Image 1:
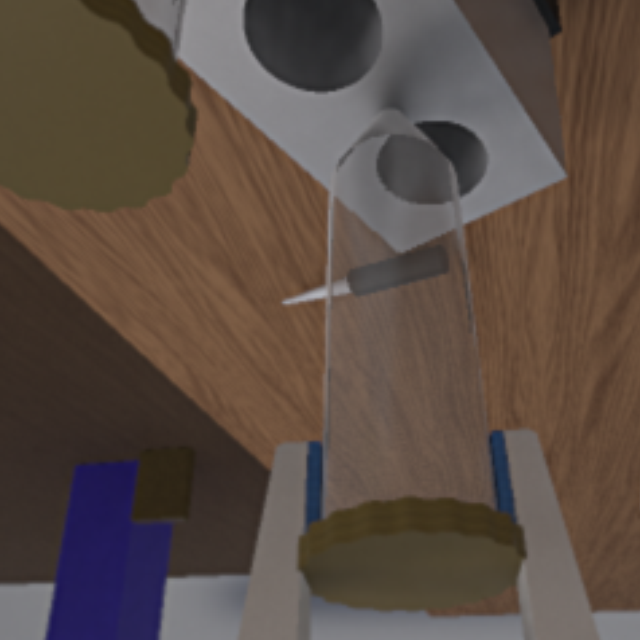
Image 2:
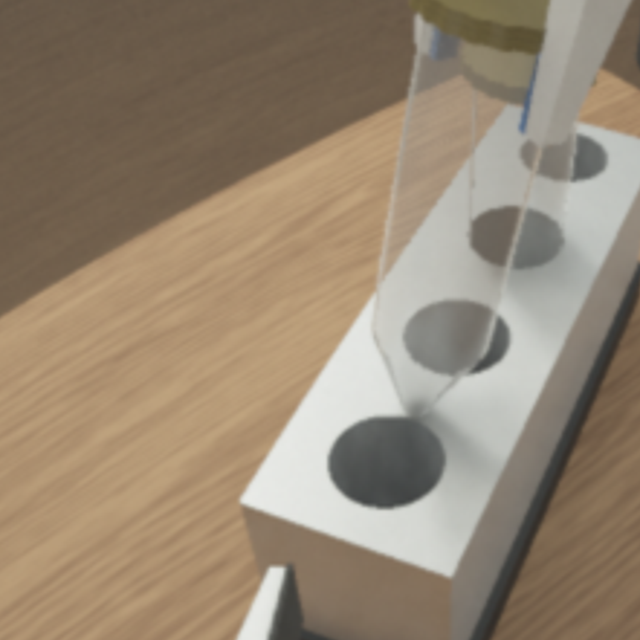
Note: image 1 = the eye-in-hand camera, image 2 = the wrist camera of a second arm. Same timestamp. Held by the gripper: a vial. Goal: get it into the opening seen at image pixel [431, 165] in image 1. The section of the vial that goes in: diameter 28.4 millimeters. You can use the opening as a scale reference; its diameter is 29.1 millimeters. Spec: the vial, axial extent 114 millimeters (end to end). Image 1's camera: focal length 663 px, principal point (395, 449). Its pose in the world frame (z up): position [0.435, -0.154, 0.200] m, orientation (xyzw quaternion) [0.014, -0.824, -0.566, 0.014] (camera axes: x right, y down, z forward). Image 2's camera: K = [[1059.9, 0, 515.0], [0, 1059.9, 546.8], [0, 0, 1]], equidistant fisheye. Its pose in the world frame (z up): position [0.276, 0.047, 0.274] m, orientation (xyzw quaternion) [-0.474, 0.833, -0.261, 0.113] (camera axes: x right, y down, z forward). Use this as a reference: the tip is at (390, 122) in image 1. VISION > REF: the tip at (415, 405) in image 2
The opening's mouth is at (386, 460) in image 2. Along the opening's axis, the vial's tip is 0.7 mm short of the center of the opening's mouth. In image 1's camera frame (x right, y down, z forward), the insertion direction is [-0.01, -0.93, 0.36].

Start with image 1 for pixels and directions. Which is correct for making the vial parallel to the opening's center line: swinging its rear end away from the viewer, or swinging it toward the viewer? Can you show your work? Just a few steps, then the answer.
If it were straight, the vial would be seen about 43° from end-on
It's seen about 33° from end-on
Its rear end leans 43 - 33 = 10° toward the viewer, so its tip points away from the viewer
Answer: away
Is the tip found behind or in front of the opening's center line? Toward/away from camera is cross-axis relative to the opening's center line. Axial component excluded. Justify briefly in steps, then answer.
Image 1: tip at (390, 122), opening at (431, 165)
Image 2: tip at (415, 405), opening at (386, 460)
Let g be the gap along the axis, d the offset away from image 1's camera, and s the offset to the right in image 1
s ≈ -10.2 mm
In image 1 it looks -10.2 mm out along the axis: 0.72 g + 0.69 d + 0.03 s = -10.2
In image 2 it looks 13.4 mm out along the axis: 0.61 g - 0.39 d - 0.69 s = 13.4
Solving: g = 0.8 mm, d = -15.1 mm
Answer: in front
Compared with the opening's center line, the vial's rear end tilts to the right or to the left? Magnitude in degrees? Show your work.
Tip at (390, 122)
50 mm back along its center line: (397, 273)
If it were straight, that would be at (391, 299)
The difference has a component of 8.0 px to the right
At about 4.82 px/mm, that's 8.0 / 4.82 = 1.7 mm
Its rear end leans asin(1.7 / 50) = 2° that way, so its tip points to the left
Answer: right, 2°
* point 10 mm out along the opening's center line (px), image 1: (433, 196)
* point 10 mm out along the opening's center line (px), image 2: (384, 434)
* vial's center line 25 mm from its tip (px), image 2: (430, 332)
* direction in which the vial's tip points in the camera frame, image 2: [-0.21, 0.59, 0.78]
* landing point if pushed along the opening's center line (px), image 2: (415, 407)
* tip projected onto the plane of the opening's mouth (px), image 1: (390, 119)
